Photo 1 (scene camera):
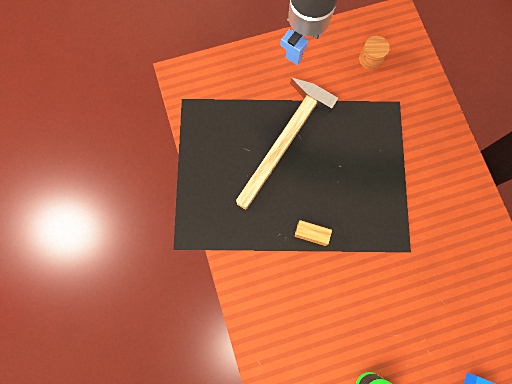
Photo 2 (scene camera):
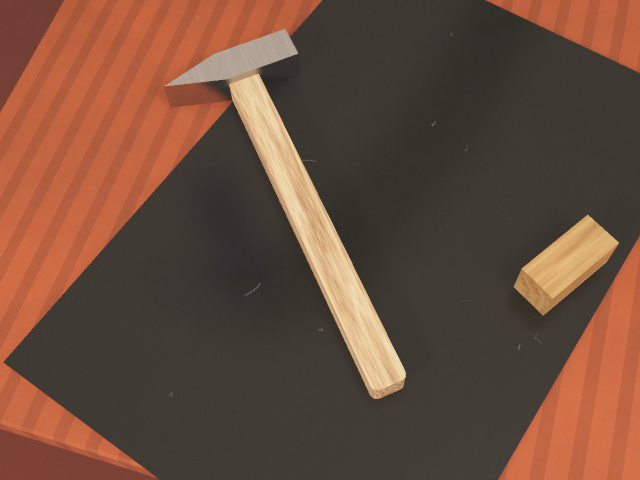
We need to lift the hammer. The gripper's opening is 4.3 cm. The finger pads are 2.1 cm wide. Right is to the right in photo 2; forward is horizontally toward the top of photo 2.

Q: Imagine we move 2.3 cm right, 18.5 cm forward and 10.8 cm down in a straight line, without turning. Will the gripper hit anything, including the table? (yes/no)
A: yes
